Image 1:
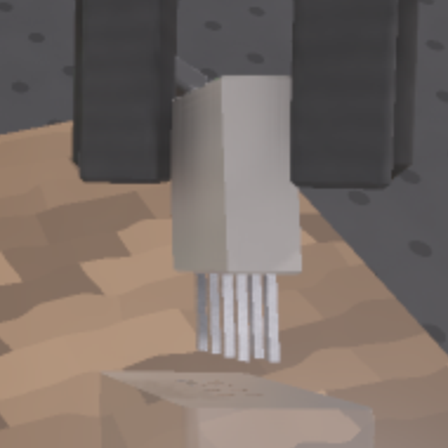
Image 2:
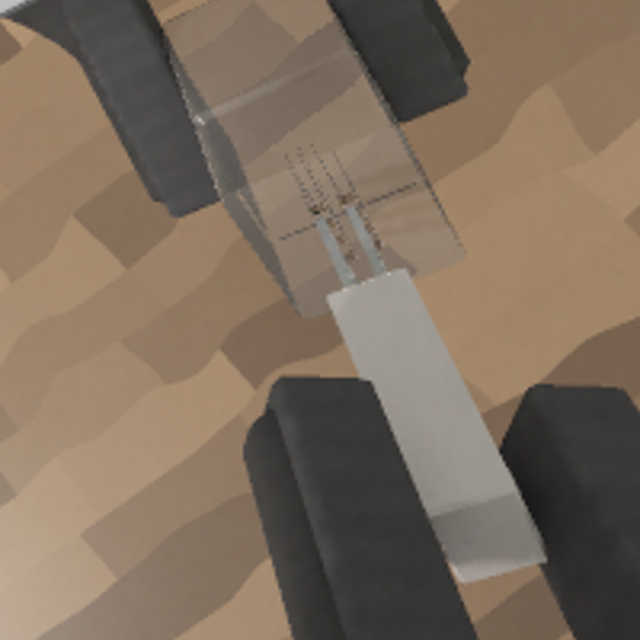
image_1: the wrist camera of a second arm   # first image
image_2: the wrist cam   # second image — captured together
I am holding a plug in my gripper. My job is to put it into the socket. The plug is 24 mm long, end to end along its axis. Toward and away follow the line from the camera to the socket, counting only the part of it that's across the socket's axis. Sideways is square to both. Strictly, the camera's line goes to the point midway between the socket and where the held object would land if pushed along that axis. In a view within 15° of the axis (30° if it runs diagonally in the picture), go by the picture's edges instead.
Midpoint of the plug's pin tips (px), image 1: (235, 355)
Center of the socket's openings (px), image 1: (218, 387)
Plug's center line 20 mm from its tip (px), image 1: (227, 134)
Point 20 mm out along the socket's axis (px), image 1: (211, 174)
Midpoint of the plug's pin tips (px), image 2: (349, 242)
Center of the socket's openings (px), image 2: (347, 230)
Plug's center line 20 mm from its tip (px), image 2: (458, 476)
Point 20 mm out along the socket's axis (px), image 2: (450, 448)
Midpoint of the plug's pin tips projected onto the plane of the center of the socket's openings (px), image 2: (334, 210)
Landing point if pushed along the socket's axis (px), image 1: (236, 393)

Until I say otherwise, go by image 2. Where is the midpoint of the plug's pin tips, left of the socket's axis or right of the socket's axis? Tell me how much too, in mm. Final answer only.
Left, 0.3 mm

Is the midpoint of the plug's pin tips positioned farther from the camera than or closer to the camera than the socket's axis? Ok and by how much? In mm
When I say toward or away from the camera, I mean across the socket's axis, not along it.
Closer, 3.1 mm

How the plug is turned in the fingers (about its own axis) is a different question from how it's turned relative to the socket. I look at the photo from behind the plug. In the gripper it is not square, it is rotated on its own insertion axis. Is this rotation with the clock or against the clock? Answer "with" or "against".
against

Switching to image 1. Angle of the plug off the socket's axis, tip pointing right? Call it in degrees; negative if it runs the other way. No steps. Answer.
0
